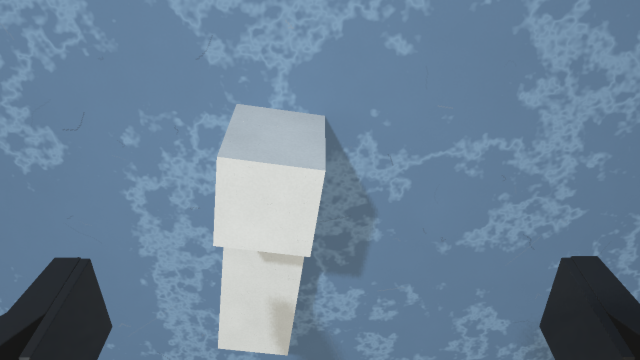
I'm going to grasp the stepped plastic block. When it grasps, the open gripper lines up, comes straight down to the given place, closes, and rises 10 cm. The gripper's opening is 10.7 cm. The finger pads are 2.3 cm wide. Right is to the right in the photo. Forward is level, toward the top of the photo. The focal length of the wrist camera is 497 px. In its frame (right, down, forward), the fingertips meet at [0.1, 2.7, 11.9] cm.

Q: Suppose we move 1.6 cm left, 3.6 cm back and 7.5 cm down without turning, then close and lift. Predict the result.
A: It's held firmly, and lifts cleanly.

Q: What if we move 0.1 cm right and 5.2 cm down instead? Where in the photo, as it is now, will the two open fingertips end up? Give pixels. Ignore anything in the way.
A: [166, 180] and [492, 178]

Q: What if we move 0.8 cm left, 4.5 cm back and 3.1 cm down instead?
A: [143, 324] and [457, 323]

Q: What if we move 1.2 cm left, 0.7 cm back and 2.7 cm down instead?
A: [101, 245] and [465, 244]

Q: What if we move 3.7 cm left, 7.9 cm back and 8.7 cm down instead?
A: [133, 281] and [359, 280]

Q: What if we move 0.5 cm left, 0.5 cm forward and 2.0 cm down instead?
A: [110, 227] and [507, 226]

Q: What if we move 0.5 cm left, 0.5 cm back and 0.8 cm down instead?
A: [97, 283] and [510, 283]

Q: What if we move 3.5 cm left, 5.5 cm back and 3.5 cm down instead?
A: [78, 334] and [376, 334]
